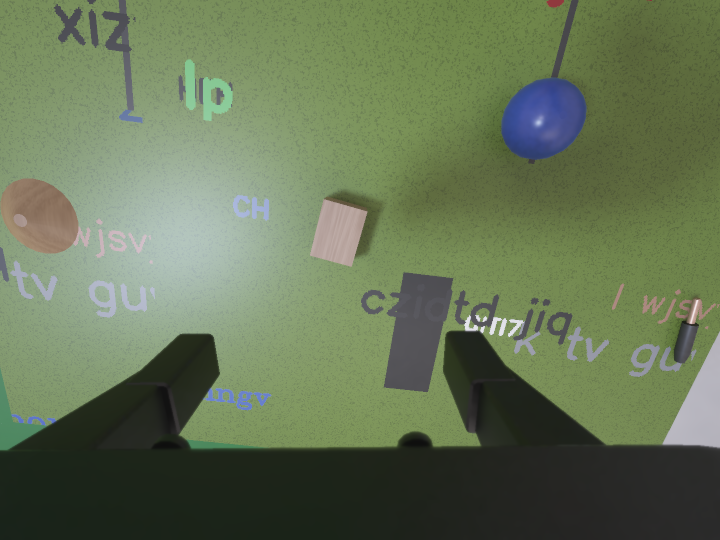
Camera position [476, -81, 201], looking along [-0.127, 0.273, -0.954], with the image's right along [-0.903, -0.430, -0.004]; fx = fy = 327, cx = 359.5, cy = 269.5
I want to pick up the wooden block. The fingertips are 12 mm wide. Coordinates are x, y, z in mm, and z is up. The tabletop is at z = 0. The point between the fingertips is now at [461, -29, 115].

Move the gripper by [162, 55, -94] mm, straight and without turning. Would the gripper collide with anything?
No

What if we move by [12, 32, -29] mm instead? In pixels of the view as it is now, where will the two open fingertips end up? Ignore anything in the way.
[194, 366] and [361, 364]

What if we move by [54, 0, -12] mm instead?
[72, 269] and [286, 266]

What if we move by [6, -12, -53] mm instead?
[263, 264] and [417, 262]

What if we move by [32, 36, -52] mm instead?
[175, 329] and [319, 327]

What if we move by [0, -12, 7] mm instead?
[221, 332] and [472, 330]

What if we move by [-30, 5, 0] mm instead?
[303, 403] and [518, 401]

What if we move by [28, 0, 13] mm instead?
[87, 341] and [358, 338]

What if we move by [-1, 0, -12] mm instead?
[234, 336] and [437, 334]
